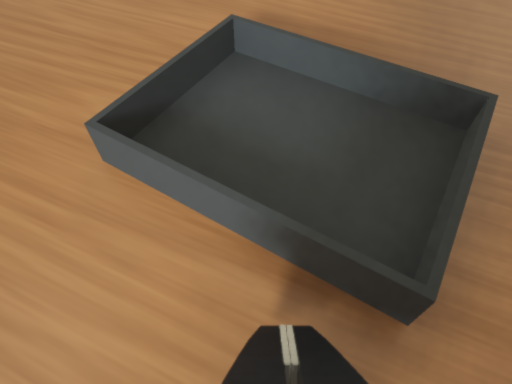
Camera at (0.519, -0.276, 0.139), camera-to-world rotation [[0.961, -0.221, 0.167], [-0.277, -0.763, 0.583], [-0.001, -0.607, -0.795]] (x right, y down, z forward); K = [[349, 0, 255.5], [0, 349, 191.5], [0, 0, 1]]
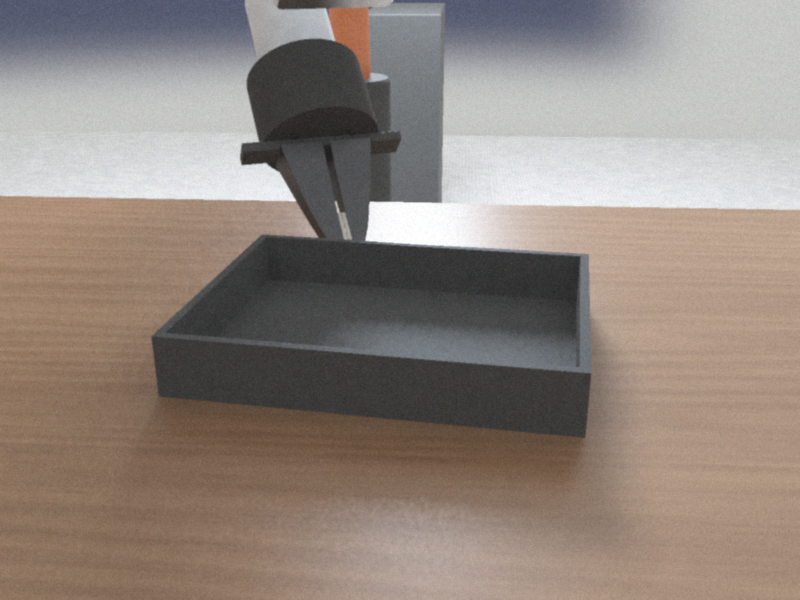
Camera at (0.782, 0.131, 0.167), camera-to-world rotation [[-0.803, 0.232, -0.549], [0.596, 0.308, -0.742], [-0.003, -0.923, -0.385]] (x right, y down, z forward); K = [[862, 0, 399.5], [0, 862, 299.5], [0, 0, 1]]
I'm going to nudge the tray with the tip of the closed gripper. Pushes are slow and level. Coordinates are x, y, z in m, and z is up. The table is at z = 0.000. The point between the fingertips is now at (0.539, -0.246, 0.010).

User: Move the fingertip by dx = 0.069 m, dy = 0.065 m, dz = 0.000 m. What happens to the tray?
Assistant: It slides, and turns counterclockwise by about 30° (seen from above).

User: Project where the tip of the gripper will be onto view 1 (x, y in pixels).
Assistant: (373, 163)

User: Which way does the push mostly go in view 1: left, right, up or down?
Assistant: up

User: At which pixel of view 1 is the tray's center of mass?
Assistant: (295, 136)

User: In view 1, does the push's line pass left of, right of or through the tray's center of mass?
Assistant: Right of it

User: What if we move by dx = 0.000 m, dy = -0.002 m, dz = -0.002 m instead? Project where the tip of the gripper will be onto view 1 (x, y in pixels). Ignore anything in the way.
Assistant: (286, 341)

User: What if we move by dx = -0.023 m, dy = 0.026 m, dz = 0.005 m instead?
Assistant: (205, 280)
